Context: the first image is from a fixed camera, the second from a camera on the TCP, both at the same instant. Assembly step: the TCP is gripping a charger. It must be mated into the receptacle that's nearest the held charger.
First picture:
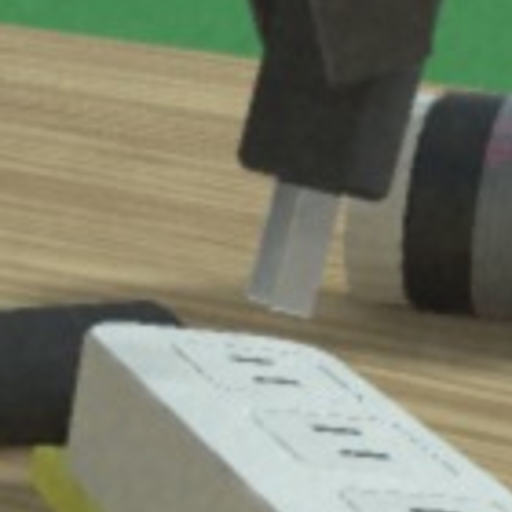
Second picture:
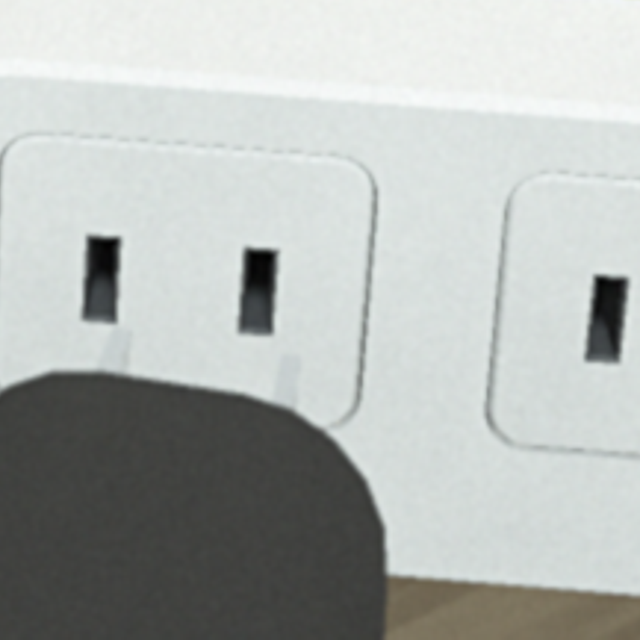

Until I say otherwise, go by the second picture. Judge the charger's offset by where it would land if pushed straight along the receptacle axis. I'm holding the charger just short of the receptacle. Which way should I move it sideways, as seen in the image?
Left.
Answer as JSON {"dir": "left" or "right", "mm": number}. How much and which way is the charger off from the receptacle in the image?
{"dir": "right", "mm": 3}
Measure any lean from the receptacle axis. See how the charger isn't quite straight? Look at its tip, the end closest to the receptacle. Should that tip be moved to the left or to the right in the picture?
Left
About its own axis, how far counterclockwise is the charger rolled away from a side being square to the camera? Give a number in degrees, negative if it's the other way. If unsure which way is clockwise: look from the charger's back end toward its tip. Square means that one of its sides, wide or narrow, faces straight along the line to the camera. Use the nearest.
10
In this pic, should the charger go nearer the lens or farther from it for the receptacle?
Nearer
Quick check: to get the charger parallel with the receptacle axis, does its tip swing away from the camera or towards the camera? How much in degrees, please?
towards, 7 deg
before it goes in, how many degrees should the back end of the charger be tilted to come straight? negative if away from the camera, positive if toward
-7°
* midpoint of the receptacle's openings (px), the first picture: [263, 370]
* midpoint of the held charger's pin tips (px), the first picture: [276, 307]
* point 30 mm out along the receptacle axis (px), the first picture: [301, 173]
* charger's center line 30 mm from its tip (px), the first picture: [330, 106]
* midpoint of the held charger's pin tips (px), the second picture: [203, 380]
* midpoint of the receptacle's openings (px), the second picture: [179, 285]
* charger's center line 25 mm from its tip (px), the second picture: [141, 601]
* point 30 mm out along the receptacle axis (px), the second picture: [146, 569]
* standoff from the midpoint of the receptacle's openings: 1.0 cm
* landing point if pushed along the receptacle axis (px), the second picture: [210, 297]
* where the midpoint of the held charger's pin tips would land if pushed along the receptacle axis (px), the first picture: [264, 374]
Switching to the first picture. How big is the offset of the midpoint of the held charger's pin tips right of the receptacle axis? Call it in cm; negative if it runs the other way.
0.0
